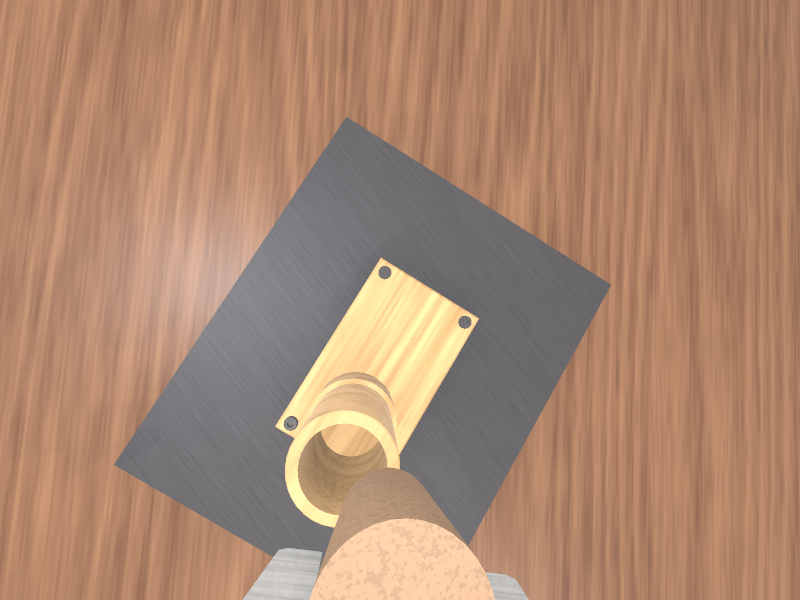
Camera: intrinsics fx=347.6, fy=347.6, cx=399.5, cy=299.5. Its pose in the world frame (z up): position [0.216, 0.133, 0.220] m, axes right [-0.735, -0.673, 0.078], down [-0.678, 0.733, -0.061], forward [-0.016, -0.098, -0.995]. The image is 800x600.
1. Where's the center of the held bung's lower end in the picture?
(387, 517)
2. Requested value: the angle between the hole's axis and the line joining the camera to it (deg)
23
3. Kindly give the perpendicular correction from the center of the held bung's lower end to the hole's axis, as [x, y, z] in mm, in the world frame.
[14.1, 2.5, 0.0]
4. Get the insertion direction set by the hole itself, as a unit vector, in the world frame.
[0.00, 0.00, -1.00]
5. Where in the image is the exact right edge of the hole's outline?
(387, 469)
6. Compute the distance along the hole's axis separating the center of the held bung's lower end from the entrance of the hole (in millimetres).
11.6
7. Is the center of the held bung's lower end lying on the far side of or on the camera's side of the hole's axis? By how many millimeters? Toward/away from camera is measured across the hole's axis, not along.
7.0 mm to the far side
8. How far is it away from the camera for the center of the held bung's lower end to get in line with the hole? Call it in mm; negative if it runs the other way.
-7.0
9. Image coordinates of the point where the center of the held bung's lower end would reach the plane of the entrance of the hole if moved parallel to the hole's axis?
(385, 495)
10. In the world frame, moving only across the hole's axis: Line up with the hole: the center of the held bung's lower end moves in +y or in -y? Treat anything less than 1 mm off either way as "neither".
+y
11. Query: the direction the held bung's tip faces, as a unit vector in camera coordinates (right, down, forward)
[-0.09, 0.25, 0.96]
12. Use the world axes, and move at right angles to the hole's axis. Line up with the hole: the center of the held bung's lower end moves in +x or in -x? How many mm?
14.1 mm +x
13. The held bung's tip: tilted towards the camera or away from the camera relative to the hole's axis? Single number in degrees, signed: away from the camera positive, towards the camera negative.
11
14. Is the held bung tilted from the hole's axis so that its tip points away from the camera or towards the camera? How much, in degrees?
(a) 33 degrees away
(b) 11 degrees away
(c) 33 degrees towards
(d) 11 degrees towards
b
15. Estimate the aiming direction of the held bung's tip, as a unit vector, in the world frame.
[-0.13, 0.15, -0.98]
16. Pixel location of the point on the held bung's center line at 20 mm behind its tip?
(392, 553)
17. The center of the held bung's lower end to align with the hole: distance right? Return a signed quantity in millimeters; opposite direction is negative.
-12.4
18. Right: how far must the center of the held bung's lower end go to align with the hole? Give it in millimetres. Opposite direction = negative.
-12.4
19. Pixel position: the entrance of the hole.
(343, 469)
